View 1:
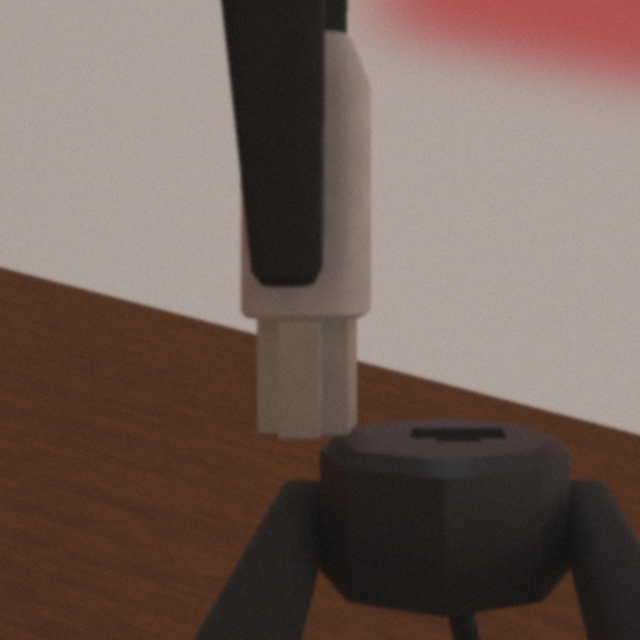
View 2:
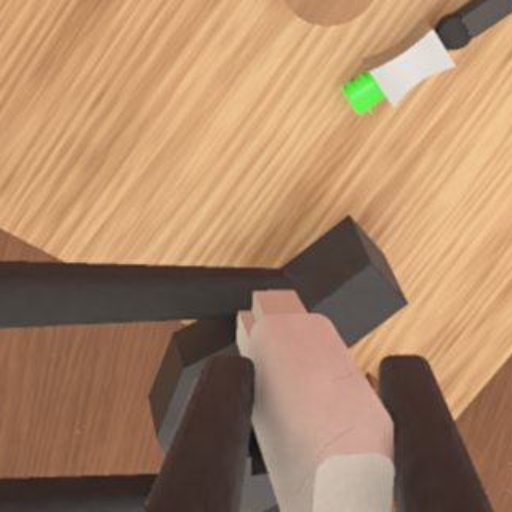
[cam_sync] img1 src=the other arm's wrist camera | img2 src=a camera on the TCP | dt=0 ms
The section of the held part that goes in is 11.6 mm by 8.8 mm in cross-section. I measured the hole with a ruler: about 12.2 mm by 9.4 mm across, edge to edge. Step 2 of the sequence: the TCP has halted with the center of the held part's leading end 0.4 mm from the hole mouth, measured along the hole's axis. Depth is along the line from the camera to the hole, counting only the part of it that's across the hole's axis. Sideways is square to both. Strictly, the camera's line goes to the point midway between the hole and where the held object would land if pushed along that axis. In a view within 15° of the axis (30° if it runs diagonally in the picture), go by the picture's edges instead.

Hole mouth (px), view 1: [457, 433]
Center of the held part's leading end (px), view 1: [308, 430]
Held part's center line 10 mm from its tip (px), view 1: [307, 353]
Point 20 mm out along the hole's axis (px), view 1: [457, 279]
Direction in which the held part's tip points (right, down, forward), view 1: [0.00, 1.00, 0.02]
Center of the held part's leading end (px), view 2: [271, 325]
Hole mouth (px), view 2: [272, 438]
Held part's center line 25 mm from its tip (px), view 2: [303, 395]
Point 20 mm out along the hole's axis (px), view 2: [302, 506]
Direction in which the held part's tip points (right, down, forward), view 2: [-0.22, -0.15, 0.96]
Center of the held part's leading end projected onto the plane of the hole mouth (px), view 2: [271, 324]
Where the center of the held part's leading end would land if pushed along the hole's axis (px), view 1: [308, 433]
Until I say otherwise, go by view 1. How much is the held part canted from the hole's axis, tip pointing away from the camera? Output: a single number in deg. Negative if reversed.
3
